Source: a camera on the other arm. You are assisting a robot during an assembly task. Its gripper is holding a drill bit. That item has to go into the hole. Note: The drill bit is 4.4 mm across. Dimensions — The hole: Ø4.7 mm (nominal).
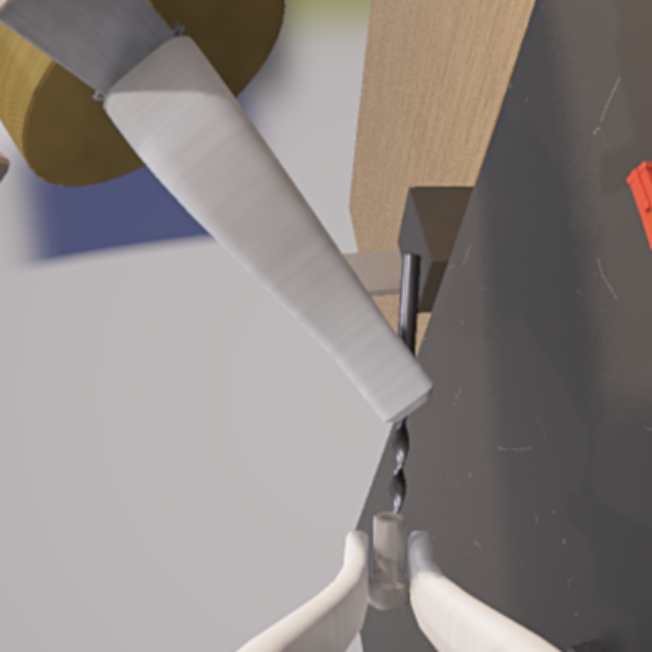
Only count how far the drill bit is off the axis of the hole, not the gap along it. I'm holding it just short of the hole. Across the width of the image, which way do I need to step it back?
To the left.
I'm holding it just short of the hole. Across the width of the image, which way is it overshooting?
To the right.
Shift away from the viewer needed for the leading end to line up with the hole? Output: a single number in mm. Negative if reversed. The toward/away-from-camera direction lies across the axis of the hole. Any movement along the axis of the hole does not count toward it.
-2.0
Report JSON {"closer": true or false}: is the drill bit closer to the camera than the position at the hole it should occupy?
{"closer": false}
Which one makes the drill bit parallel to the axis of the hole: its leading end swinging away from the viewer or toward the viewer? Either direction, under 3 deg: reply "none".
none
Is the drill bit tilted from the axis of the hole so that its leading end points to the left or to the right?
Left
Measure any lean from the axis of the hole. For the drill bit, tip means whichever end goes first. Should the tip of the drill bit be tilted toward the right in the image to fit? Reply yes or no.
yes
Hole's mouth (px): (389, 516)
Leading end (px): (395, 510)
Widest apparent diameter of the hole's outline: 19 px
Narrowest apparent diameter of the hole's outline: 7 px
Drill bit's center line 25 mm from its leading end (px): (402, 409)
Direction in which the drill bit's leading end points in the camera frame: [-0.05, 0.99, 0.15]
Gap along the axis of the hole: 0.9 mm
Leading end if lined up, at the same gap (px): (389, 513)
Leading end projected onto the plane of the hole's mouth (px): (395, 513)
